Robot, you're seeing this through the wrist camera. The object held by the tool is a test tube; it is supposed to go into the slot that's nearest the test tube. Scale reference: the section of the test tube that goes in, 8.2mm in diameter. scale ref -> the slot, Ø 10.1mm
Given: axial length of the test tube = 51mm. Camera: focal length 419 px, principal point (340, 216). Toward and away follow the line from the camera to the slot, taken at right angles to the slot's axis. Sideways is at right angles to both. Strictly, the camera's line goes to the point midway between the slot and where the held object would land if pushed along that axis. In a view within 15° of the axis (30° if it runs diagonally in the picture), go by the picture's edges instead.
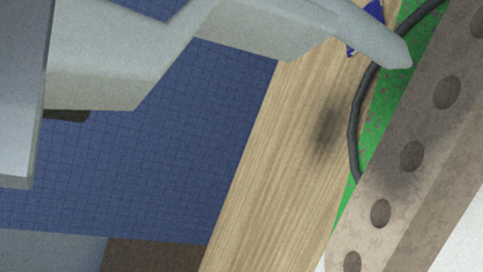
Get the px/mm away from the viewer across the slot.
2.5
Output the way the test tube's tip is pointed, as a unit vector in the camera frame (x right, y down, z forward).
[0.68, 0.11, 0.73]
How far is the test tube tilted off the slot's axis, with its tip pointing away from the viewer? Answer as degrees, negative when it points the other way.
+7
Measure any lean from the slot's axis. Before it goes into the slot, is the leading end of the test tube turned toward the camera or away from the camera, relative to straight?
away
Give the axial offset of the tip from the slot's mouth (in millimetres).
17.6
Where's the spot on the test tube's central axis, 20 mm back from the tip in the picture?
(361, 32)
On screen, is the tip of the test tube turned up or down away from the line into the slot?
down
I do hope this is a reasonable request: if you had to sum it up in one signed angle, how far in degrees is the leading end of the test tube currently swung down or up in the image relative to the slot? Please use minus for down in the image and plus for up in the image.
-4°
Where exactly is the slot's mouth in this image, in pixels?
(444, 91)
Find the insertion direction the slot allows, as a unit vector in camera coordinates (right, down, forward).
[0.76, 0.12, 0.63]
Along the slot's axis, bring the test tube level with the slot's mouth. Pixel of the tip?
(448, 85)
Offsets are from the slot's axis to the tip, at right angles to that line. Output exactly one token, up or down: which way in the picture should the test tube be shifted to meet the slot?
down
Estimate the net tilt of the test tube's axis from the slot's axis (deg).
7
